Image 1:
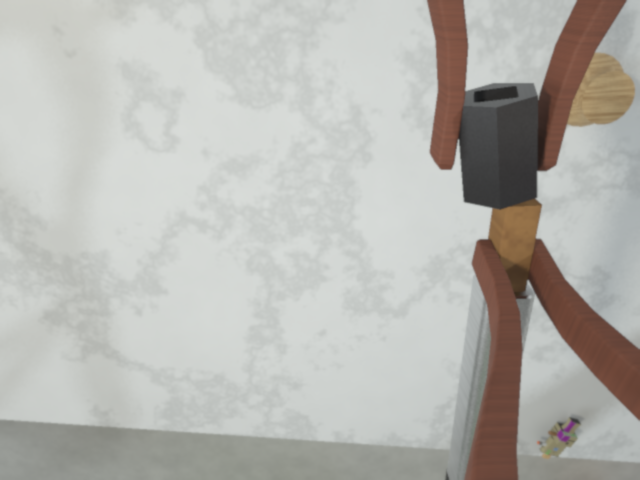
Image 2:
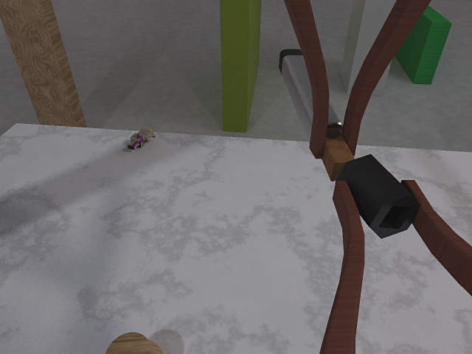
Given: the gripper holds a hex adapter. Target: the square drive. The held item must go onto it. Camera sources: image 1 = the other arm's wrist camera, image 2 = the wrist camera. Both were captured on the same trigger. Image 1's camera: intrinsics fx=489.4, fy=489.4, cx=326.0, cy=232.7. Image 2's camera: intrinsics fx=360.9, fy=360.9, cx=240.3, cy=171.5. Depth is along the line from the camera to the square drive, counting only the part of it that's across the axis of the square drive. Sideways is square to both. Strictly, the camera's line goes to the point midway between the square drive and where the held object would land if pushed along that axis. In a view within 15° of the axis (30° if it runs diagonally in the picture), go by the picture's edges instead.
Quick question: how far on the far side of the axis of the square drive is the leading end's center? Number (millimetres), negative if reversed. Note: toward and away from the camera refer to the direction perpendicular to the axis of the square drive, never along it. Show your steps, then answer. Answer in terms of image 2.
Image 2: leading end at (358, 174), square drive at (343, 171)
Image 1: leading end at (499, 191), square drive at (517, 199)
Let g be the gap along the axis, d the offset away from image 2's camera, and s the offset to the right in image 2
s ≈ 4.6 mm
In image 2 it looks 3.4 mm out along the axis: 0.67 g + 0.74 d - 0.02 s = 3.4
In image 1 it looks -4.8 mm across the axis (right is positive): -0.83 d - 0.56 s = -4.8
Solving: g = 2.3 mm, d = 2.7 mm
Final answer: +2.7
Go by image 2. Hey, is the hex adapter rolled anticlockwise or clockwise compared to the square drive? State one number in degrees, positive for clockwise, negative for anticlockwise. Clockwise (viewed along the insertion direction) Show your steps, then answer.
Across its leading end, its midline runs from (347, 193) to (369, 154)
Matched to the square drive, that would run from (353, 193) to (362, 154)
So it's rolled about 19° clockwise
Final answer: +19
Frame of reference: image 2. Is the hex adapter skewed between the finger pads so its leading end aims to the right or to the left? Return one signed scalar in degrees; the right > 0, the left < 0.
-14
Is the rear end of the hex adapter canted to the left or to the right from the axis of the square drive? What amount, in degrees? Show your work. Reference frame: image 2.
Leading end at (358, 174)
20 mm back along its center line: (386, 206)
If it were straight, that would be at (376, 209)
The difference has a component of 10.4 px to the right
At about 2.92 px/mm, that's 10.4 / 2.92 = 3.6 mm
Its rear end leans asin(3.6 / 20) = 10° that way, so its leading end points to the left
Final answer: Right, 10 degrees
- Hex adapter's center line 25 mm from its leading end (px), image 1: (495, 97)
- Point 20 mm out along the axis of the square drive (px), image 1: (530, 124)
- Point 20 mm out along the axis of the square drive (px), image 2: (359, 205)
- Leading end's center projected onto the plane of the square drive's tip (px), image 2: (356, 171)
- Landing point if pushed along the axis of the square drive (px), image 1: (497, 199)
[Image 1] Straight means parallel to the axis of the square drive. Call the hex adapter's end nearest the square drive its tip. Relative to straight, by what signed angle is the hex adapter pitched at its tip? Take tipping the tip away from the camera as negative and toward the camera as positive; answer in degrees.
-6°
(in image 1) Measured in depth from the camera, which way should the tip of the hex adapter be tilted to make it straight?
Toward the camera
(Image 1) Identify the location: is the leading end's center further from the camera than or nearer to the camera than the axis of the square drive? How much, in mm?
Nearer, 2.2 mm
